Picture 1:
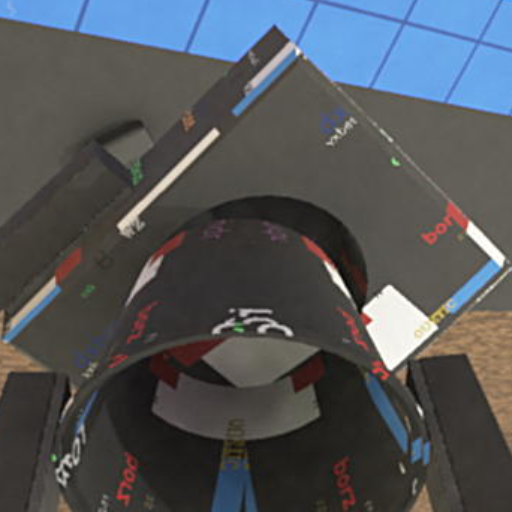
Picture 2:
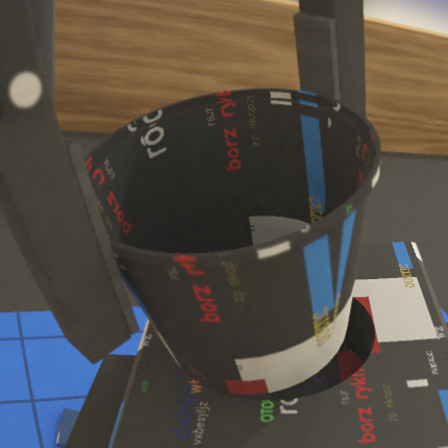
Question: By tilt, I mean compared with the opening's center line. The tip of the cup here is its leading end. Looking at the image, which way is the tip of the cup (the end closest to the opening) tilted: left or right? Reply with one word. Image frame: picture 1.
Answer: right

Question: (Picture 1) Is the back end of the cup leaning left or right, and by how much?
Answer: Left, 10.4°

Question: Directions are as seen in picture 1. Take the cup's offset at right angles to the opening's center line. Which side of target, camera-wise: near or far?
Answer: Near.

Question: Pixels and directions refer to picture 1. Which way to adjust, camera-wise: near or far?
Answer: Far.

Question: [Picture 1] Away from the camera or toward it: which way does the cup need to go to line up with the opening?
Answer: away

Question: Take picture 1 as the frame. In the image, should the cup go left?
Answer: No

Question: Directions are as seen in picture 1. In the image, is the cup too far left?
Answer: Yes
